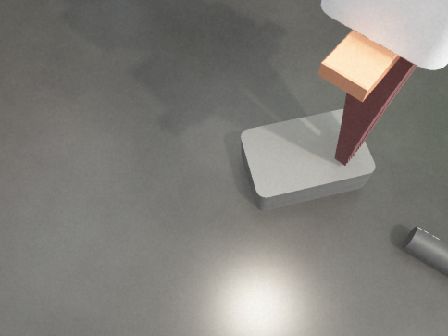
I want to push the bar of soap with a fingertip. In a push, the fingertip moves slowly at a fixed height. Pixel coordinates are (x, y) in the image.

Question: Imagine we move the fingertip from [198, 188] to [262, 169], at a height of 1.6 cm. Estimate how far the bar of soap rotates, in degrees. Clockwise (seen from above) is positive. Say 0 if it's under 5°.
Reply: 0
